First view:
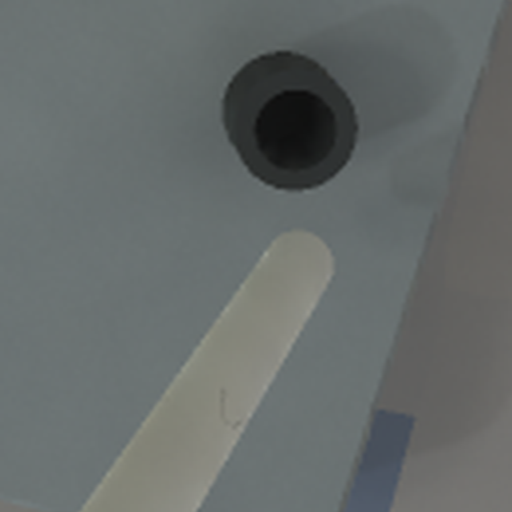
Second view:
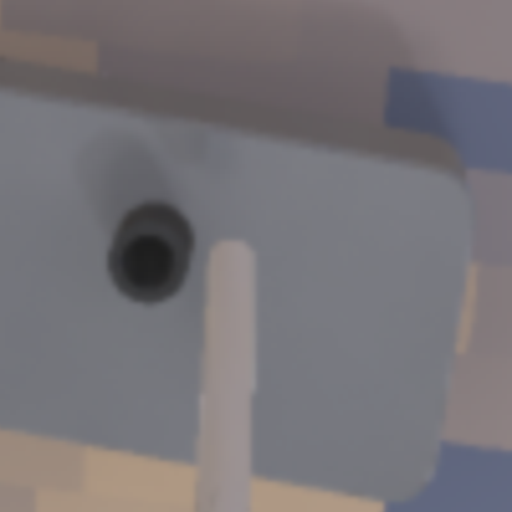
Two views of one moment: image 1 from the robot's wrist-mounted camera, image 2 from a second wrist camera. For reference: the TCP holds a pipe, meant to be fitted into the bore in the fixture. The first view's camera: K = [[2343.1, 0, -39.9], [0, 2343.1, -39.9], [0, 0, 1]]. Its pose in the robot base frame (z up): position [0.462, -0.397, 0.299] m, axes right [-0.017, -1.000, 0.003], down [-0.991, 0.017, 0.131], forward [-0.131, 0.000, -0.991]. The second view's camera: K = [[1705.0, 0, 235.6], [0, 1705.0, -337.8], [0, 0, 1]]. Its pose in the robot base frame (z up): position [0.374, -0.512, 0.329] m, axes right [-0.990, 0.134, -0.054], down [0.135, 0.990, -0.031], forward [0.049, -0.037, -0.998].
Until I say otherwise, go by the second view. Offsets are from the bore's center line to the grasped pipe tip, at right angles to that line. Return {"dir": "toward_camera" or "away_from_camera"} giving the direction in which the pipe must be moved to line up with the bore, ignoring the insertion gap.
{"dir": "away_from_camera"}
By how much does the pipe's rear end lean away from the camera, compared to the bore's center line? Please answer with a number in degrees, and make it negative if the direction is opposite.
16
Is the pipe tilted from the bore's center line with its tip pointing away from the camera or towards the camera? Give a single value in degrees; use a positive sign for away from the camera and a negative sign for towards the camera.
-16
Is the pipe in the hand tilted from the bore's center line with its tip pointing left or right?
left
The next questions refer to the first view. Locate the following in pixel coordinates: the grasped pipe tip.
[299, 263]
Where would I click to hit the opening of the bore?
[295, 130]
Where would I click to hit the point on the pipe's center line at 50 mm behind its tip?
[203, 413]
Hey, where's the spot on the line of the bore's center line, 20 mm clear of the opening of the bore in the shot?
[326, 173]
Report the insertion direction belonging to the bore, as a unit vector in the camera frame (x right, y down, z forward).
[0.00, -0.13, 0.99]
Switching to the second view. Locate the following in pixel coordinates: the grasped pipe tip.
[231, 259]
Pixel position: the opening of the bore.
[148, 262]
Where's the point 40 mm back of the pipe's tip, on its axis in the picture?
[224, 444]
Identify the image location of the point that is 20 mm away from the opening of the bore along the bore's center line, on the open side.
[133, 307]
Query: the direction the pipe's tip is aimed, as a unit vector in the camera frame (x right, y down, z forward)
[0.02, -0.27, 0.96]
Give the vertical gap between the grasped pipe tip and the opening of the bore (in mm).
3 mm
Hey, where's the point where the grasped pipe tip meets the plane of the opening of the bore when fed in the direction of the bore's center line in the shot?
[232, 252]
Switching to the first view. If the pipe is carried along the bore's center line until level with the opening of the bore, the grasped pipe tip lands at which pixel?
[294, 256]
